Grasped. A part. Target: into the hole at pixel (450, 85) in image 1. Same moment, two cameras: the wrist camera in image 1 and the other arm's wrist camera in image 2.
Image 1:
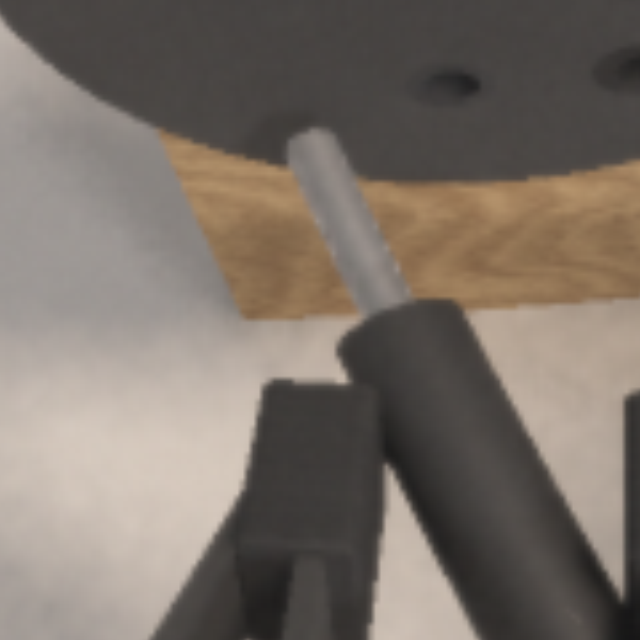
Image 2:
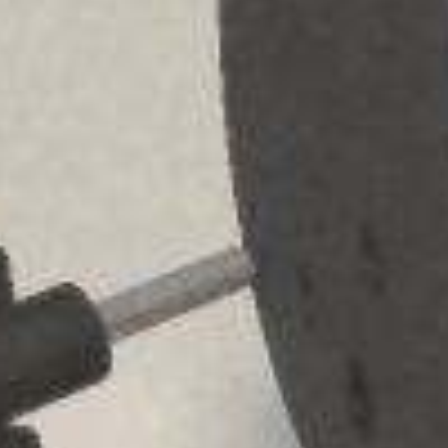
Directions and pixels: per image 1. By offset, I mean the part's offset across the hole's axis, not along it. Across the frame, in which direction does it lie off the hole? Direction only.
left
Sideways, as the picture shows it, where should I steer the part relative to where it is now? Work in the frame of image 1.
Further right
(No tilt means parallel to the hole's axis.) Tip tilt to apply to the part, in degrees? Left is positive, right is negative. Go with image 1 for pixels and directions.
-21°
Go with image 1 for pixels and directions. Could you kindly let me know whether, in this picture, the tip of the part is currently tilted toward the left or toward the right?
The tip is tilted toward the left.
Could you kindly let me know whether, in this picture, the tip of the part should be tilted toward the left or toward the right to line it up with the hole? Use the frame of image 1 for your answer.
The tip should be tilted toward the right.
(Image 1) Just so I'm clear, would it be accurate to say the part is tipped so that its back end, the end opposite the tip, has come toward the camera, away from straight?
Yes
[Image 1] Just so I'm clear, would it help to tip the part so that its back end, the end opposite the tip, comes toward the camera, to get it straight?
No
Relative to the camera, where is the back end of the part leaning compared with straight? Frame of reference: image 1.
Toward the camera
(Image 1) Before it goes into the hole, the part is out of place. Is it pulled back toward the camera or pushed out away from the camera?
Pushed out
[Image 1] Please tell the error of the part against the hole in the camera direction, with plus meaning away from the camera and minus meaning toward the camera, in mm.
+4 mm
